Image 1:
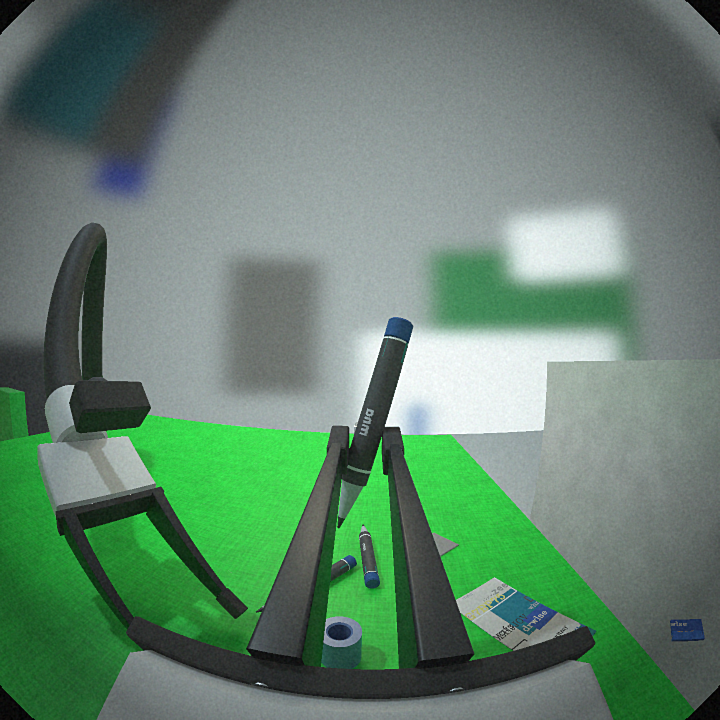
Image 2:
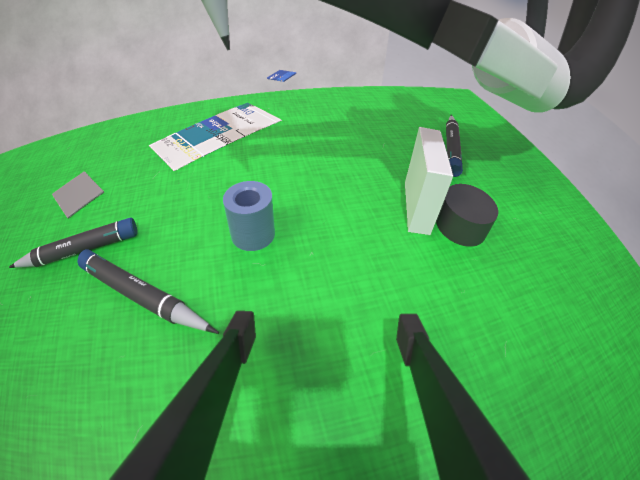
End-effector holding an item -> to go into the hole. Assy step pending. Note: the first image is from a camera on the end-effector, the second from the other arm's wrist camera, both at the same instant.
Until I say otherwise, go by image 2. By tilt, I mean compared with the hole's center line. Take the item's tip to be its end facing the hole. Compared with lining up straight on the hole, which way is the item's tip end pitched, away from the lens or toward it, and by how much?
Toward the lens, 16°
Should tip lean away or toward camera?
away
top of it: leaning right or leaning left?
left
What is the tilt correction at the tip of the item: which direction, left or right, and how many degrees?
Left, 10°
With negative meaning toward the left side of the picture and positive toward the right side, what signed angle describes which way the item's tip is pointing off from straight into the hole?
+10°
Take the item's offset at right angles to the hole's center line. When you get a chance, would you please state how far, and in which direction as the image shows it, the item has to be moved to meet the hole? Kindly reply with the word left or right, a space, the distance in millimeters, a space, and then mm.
right 1 mm
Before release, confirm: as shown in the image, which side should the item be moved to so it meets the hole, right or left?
Right
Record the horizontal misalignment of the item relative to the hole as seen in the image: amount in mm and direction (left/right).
1 mm left
